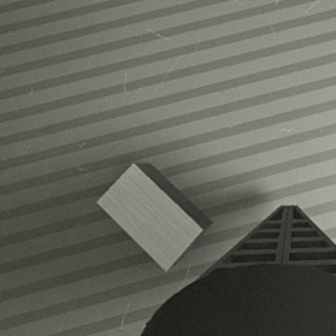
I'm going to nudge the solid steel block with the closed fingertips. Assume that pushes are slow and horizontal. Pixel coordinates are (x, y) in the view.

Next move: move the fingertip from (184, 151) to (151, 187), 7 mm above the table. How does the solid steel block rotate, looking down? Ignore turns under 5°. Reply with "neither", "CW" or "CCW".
CCW
